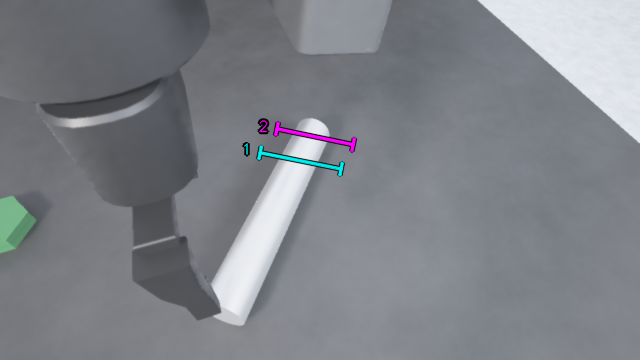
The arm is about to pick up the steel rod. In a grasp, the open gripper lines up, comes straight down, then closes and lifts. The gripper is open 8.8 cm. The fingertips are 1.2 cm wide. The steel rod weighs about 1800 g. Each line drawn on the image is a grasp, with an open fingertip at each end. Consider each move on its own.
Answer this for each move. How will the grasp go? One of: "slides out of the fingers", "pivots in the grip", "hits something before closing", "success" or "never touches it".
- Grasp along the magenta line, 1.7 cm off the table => pivots in the grip
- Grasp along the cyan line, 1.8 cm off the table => pivots in the grip
